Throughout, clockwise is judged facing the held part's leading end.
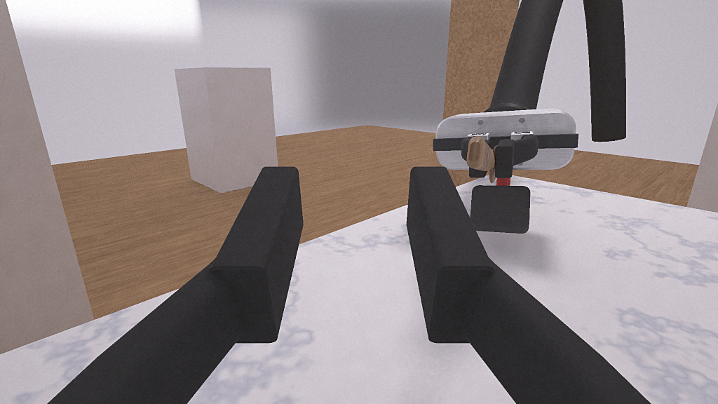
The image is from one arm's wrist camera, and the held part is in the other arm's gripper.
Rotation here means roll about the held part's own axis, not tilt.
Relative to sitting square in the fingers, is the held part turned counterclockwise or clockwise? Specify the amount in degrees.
5.6° clockwise
